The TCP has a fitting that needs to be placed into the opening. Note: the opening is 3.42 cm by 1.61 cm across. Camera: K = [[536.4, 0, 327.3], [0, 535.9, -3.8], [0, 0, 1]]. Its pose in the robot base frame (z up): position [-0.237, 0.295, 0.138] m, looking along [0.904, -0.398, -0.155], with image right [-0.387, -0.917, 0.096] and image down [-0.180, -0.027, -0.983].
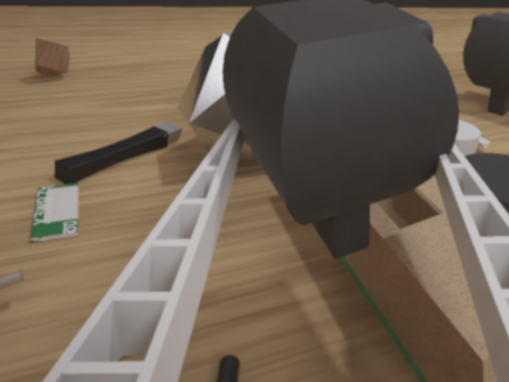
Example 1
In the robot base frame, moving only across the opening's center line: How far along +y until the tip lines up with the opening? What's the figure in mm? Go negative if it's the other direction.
-29.8
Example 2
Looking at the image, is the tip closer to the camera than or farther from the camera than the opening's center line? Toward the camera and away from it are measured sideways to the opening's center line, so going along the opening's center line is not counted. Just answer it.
closer
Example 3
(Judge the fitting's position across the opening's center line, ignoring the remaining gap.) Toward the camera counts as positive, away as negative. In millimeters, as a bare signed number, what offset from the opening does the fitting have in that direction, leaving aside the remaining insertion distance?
23.0
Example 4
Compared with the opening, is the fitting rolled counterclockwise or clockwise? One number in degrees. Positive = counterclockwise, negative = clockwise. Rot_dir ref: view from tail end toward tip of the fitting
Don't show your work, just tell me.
2
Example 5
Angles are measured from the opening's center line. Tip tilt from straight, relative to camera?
2° away from the camera.
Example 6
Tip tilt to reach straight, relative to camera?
2° toward the camera.
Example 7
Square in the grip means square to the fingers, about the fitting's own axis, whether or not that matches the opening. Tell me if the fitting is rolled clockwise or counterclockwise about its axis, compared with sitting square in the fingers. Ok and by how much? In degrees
25° counterclockwise
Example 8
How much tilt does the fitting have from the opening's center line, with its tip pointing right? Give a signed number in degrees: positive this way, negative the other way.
-4
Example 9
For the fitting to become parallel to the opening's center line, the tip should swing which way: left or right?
right
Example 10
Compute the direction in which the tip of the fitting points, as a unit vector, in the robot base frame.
[0.06, -0.14, -0.99]
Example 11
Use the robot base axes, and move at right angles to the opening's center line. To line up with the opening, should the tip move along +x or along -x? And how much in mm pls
11.7 mm +x
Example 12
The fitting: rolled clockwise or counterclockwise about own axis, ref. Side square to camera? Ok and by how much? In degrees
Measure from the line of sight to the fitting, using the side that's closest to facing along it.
25° counterclockwise
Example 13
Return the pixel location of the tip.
(331, 225)
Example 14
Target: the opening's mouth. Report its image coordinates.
(395, 194)
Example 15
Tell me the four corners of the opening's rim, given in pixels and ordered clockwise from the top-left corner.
(356, 178), (391, 166), (440, 212), (400, 227)
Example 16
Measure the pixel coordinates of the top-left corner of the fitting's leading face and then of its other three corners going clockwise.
(299, 205), (329, 196), (367, 248), (334, 259)
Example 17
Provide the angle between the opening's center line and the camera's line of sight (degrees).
56
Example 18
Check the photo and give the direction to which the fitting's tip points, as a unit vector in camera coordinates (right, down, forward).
[0.01, 0.96, 0.26]
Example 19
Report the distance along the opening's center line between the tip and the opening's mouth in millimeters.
5.5 mm
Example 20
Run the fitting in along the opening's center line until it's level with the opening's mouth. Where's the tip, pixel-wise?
(333, 239)
